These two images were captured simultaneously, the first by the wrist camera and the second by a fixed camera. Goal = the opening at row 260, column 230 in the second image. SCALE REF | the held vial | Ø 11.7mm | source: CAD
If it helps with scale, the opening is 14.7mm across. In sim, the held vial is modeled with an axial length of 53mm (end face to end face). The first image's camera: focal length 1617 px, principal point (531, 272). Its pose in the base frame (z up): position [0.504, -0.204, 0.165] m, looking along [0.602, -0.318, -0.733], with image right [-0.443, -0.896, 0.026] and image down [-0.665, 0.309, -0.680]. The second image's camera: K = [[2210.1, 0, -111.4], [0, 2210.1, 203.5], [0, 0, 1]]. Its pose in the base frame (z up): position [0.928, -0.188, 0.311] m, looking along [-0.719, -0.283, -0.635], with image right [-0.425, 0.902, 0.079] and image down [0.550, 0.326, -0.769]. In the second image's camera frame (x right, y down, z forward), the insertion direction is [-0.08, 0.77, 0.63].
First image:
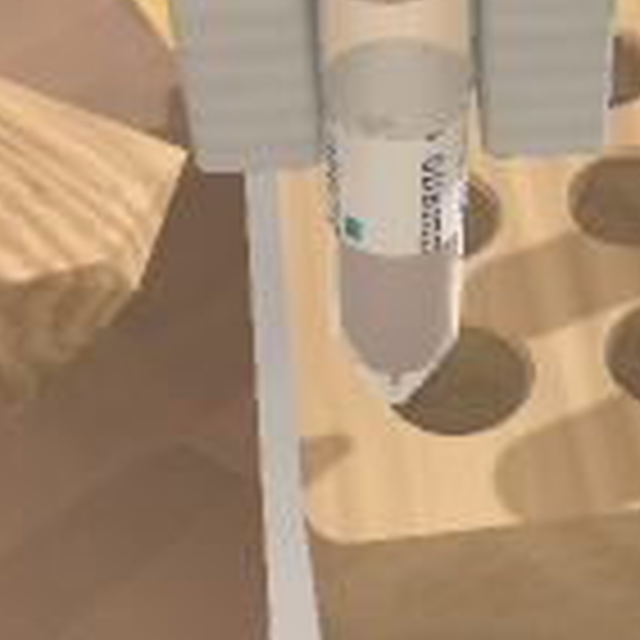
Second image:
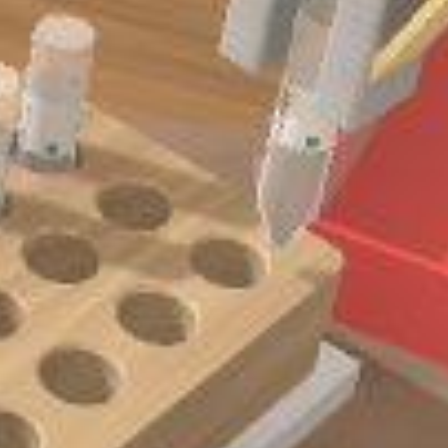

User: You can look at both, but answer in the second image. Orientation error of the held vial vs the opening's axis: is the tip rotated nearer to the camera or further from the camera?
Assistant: Nearer
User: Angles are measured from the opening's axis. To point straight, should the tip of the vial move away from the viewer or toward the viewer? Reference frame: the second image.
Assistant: away
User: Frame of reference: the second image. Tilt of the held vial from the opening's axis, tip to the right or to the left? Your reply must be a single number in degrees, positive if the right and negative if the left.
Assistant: 1
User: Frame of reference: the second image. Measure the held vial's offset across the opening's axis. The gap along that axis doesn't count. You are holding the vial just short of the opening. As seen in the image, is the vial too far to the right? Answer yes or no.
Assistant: Yes
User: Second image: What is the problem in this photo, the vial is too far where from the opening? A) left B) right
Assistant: B
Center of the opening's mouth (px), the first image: (454, 372)
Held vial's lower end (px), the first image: (394, 392)
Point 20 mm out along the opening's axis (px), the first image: (452, 235)
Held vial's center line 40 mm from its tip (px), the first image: (395, 85)
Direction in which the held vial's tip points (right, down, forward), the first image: [-0.07, 0.66, 0.75]
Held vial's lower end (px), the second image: (277, 247)
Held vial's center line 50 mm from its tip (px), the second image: (328, 25)
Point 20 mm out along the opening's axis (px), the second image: (248, 179)
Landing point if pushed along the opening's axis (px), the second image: (273, 264)
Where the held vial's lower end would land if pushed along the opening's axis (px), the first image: (395, 420)
